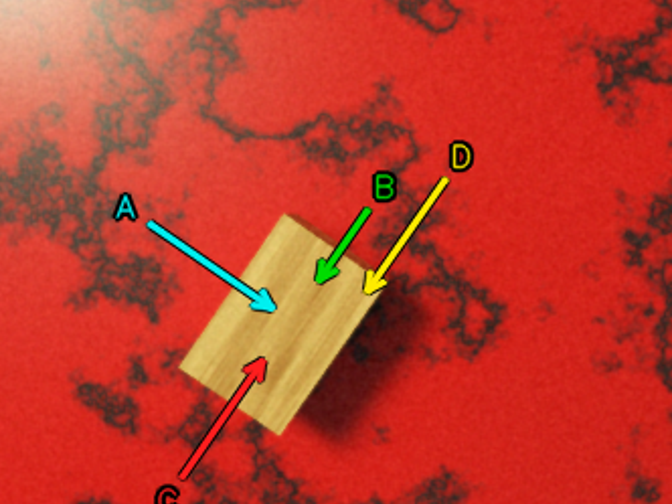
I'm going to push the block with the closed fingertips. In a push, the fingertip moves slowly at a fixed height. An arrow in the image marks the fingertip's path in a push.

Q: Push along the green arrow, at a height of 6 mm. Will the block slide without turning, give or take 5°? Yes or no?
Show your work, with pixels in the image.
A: The push goes from [367, 210] to [319, 279].
In the image, it goes mostly down.
The center of mass is at [288, 320]. Projected to the push's height, it's at [292, 318].
The push's line passes through the center of mass.
Pushing down, through the center of mass, slides it with almost no turn.
Answer: Yes
